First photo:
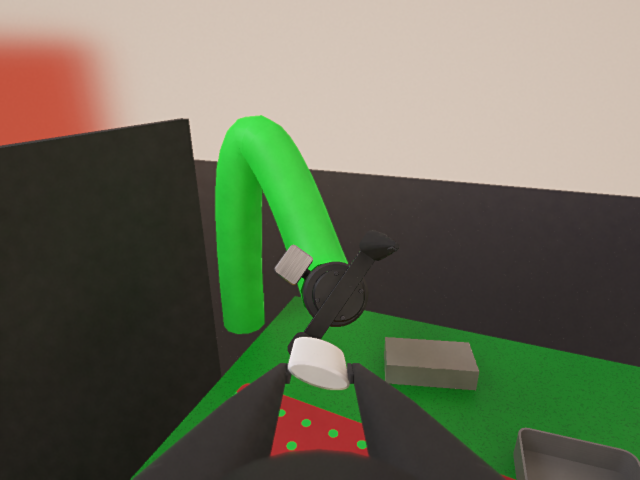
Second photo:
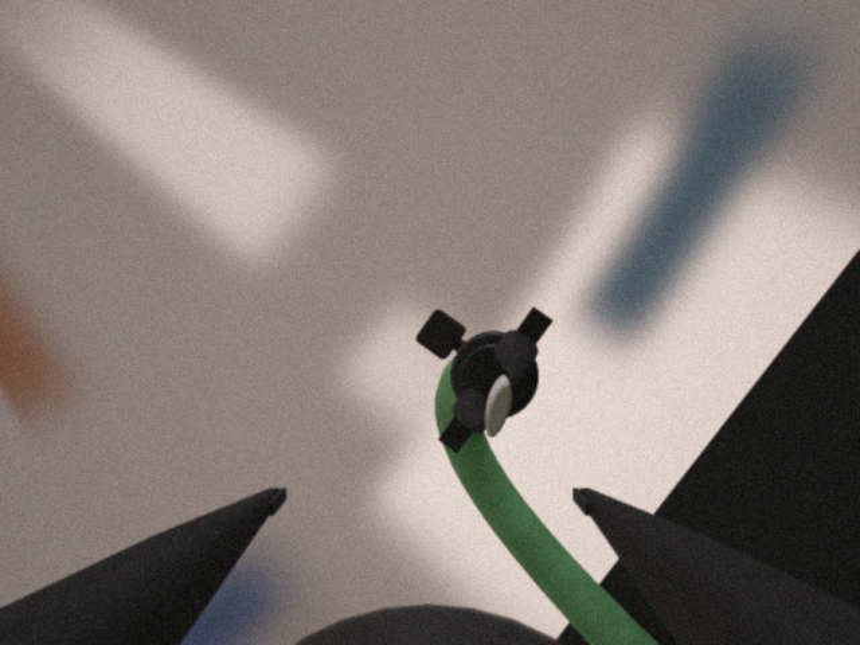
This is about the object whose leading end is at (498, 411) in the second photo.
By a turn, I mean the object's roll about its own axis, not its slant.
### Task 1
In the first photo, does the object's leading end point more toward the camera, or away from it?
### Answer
away
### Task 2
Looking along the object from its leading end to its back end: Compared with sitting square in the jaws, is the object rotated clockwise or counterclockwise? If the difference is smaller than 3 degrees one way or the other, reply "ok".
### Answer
counterclockwise
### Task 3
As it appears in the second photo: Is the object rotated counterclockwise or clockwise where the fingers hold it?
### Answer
counterclockwise
